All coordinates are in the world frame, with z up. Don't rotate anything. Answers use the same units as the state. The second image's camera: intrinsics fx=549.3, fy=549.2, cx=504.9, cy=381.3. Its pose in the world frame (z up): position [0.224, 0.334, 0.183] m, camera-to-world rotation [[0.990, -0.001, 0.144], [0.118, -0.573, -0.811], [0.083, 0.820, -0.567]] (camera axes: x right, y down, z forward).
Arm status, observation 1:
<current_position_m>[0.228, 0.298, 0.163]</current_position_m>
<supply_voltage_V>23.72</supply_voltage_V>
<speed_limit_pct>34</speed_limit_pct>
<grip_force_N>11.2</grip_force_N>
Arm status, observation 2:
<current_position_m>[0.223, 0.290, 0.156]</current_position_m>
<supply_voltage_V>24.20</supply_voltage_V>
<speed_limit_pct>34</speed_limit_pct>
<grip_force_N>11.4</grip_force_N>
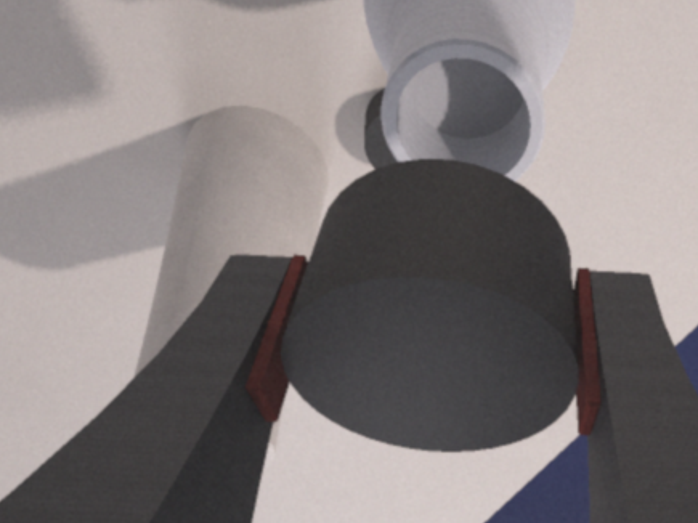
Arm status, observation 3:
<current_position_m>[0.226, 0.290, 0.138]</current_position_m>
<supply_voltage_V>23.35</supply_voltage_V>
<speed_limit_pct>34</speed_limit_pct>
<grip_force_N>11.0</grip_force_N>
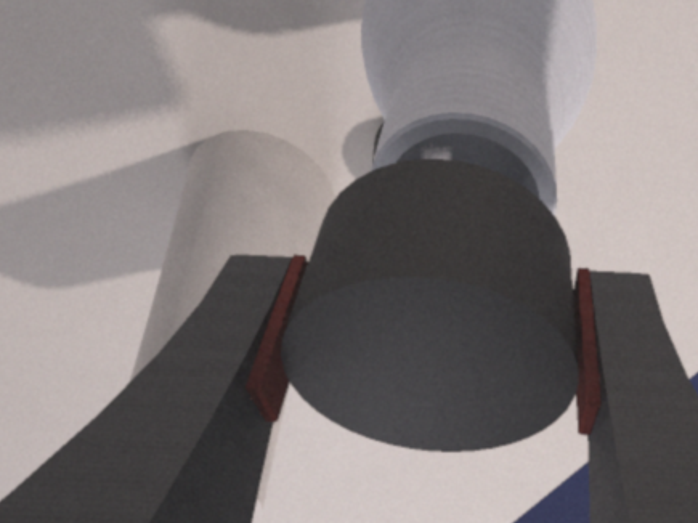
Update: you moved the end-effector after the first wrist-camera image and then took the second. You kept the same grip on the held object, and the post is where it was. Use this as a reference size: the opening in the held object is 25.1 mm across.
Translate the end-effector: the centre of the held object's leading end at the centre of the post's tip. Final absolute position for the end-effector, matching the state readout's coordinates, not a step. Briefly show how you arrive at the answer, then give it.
Now at [0.226, 0.290, 0.138]
Move by [0.002, 0.000, -0.012]
x: 0.226 + 0.002 = 0.228
y: 0.290 + 0.000 = 0.290
z: 0.138 - 0.012 = 0.126
=> [0.228, 0.290, 0.126]
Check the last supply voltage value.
23.35 V
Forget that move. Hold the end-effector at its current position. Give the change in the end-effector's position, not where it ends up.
[0.000, 0.000, 0.000]
